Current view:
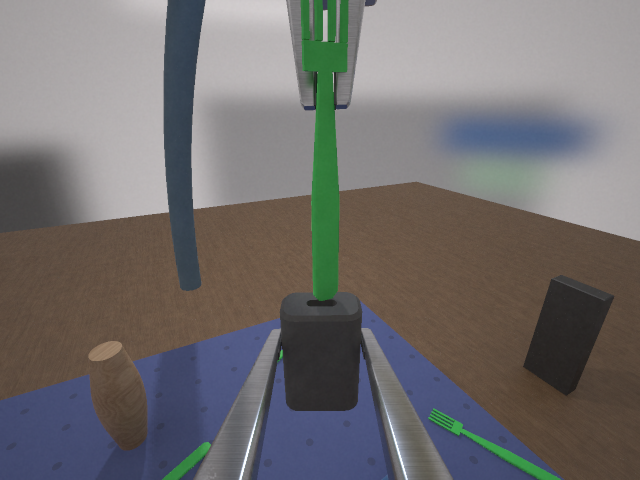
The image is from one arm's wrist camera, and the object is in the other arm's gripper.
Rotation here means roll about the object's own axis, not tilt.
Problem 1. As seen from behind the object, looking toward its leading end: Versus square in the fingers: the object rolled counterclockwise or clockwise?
Counterclockwise
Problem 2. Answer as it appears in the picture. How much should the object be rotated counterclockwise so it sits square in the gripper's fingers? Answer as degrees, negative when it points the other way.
-29
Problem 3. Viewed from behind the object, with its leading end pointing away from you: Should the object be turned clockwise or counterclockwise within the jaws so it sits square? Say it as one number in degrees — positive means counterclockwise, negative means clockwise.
-29
